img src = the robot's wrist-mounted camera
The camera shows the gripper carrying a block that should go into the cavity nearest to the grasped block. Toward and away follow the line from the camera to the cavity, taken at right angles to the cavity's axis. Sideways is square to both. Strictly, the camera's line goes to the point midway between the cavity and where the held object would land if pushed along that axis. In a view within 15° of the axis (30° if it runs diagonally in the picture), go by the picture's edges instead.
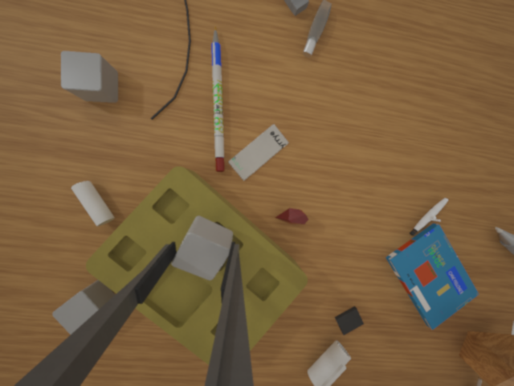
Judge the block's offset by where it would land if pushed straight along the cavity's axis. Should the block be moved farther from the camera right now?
Yes
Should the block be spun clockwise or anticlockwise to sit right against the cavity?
clockwise
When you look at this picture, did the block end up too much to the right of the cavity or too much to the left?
left
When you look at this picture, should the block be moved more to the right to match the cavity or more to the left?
right
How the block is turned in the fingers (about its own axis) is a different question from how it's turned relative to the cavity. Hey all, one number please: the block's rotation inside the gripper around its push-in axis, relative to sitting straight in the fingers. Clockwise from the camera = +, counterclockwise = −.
31.2°
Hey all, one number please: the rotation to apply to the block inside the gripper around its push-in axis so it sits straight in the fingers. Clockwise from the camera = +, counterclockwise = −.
-31.2°
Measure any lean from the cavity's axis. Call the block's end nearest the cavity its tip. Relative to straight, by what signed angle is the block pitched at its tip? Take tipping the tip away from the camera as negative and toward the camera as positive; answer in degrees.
+19.6°
